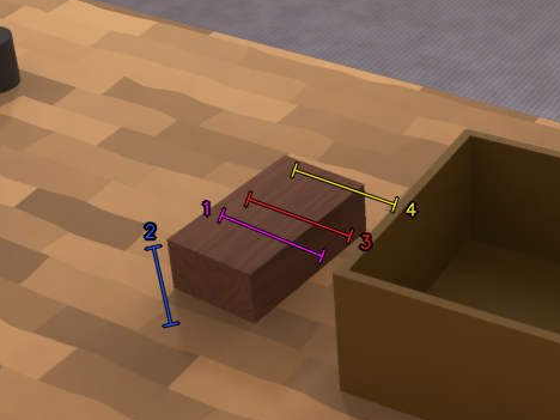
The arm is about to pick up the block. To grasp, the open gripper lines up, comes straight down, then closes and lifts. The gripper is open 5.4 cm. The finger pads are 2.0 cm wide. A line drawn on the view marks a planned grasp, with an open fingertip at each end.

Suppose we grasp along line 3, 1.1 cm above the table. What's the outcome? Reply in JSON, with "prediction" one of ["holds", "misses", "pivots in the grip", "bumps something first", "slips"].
{"prediction": "holds"}
